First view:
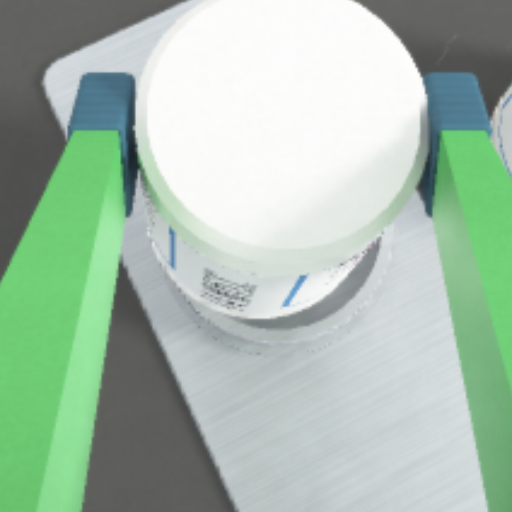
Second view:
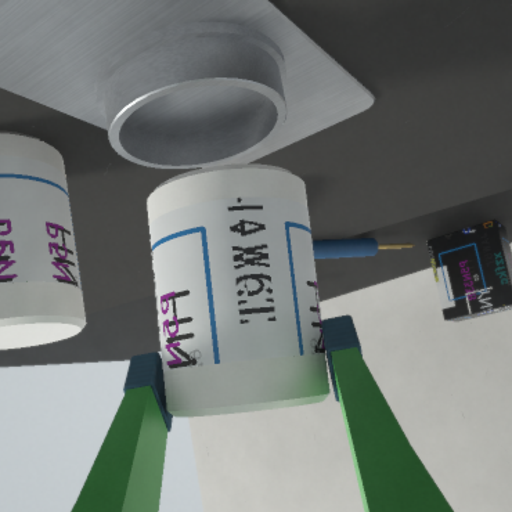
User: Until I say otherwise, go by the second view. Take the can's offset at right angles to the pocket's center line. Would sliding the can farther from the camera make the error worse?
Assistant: No
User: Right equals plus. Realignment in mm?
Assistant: -5 mm
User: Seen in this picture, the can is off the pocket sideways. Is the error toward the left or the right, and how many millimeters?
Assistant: Toward the right, 5 mm
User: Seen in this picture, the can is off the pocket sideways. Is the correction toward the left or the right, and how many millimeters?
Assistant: Toward the left, 5 mm
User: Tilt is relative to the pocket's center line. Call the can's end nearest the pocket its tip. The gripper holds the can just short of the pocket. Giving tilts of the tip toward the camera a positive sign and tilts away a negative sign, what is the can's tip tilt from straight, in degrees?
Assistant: +3°
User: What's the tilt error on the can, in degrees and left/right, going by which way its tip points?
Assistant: 4° right
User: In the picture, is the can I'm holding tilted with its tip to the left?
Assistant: No
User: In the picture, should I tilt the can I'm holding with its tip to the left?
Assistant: Yes
